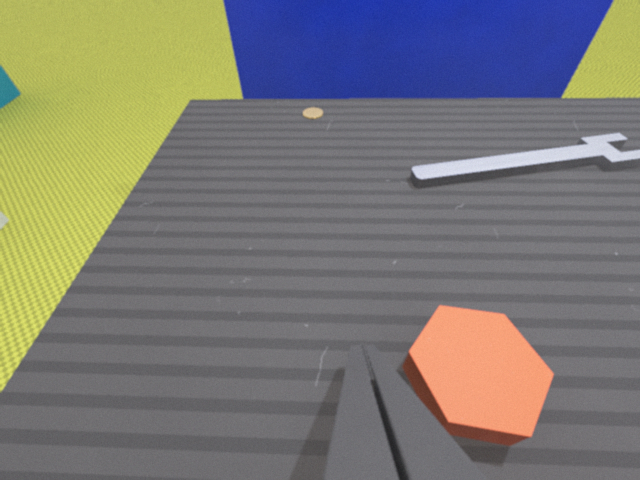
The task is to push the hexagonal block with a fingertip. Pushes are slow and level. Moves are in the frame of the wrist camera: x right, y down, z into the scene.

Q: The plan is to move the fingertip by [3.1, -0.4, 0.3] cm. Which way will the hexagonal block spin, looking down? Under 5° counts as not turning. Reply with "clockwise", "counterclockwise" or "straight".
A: clockwise

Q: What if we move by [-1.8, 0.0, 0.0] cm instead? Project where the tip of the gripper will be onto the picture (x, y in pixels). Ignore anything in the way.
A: [321, 356]

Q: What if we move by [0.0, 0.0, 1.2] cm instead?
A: [358, 348]

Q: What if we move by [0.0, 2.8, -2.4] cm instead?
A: [370, 455]
